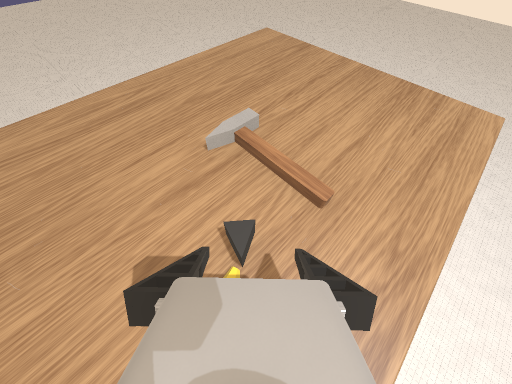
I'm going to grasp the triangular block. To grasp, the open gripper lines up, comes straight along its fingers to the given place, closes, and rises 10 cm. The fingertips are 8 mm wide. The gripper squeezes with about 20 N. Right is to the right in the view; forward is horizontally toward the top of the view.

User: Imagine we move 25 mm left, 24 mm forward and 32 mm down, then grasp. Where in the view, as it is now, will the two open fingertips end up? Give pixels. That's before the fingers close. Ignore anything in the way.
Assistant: (191, 236) and (259, 238)

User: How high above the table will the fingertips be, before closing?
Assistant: 25 mm

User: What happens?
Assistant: It's held firmly, and lifts cleanly.

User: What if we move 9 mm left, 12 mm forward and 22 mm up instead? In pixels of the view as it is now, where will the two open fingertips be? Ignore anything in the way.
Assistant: (193, 223) and (285, 226)

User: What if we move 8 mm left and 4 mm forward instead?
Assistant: (199, 246) and (284, 248)

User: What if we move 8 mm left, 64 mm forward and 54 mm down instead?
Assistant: (217, 211) and (273, 212)

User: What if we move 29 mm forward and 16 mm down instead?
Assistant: (216, 225) and (288, 226)

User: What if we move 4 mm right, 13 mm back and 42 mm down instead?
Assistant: (219, 280) and (292, 282)

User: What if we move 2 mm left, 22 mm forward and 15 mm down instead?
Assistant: (213, 231) and (287, 233)

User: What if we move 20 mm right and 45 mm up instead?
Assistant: (231, 226) and (342, 229)
